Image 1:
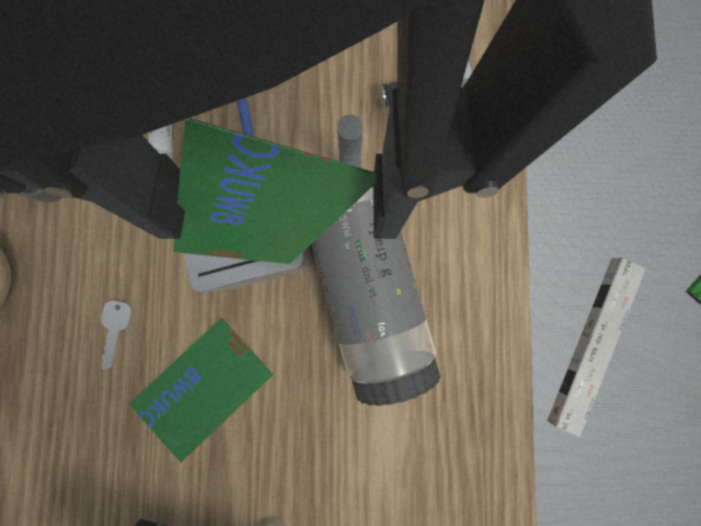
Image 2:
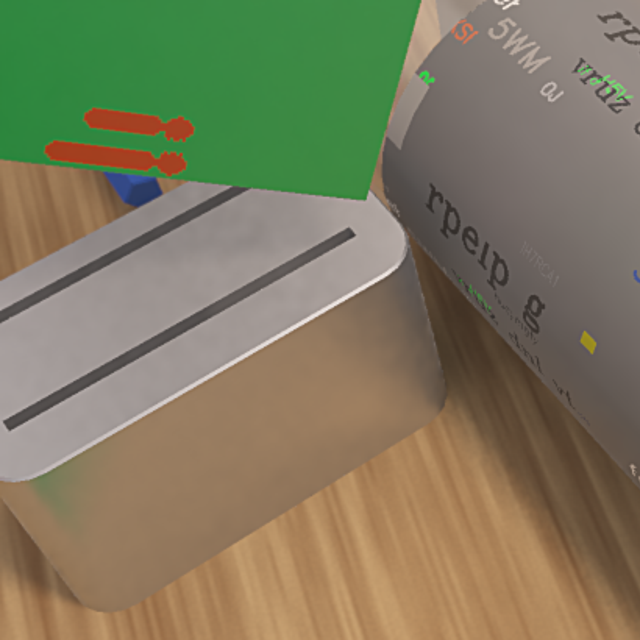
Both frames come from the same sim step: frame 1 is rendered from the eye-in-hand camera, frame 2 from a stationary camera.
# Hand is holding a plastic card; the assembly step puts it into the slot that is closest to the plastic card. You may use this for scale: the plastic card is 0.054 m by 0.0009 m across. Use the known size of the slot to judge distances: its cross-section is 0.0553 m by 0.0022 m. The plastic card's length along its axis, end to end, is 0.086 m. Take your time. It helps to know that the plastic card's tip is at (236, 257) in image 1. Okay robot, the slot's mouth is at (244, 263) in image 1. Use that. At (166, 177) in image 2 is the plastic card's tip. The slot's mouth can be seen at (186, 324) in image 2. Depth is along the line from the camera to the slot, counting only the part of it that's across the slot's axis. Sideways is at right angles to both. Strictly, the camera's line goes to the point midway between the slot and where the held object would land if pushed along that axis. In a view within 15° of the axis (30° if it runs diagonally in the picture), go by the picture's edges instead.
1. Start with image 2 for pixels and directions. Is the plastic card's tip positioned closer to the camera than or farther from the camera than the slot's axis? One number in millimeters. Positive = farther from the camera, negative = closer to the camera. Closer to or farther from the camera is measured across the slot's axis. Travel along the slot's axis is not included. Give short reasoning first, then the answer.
Image 2: tip at (166, 177), slot at (186, 324)
Image 1: tip at (236, 257), slot at (244, 263)
Let g be the gap along the axis, d the offset away from image 2's camera, and s the offset to the right in image 2
s ≈ 5.7 mm
In image 2 it looks 18.2 mm out along the axis: 0.65 g + 0.76 d - 0.01 s = 18.2
In image 1 it looks -1.9 mm across the axis (down is positive): -0.97 d - 0.25 s = -1.9
Solving: g = 27.5 mm, d = 0.5 mm
=> 0.5

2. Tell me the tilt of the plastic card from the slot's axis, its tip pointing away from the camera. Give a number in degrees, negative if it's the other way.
-15

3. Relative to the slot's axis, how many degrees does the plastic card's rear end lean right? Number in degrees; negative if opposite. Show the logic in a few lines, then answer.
Tip at (166, 177)
20 mm back along its center line: (197, 33)
If it were straight, that would be at (117, 65)
The difference has a component of 87.6 px right
At about 8.47 px/mm, that's 87.6 / 8.47 = 10.3 mm
Its rear end leans asin(10.3 / 20) = 31° that way, so its tip points left
=> 31

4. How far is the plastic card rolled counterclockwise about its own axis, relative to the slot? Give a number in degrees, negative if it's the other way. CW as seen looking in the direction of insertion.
-15

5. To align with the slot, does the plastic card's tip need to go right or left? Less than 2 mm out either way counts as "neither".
left

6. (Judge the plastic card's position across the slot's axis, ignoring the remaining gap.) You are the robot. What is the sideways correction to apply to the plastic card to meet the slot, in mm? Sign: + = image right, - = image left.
-5.7 mm

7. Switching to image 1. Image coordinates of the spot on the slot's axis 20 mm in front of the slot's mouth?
(231, 260)

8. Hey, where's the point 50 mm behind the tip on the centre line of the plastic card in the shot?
(263, 212)

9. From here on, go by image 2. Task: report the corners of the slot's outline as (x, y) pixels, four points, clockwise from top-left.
(3, 420), (347, 227), (355, 236), (10, 430)

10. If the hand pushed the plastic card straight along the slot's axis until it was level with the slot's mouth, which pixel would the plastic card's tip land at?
(223, 307)

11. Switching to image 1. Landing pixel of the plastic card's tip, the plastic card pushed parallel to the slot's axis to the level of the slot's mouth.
(254, 261)

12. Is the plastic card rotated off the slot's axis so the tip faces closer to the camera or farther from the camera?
farther

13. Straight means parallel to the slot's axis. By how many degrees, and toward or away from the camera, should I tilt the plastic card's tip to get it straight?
28 degrees, toward the camera.
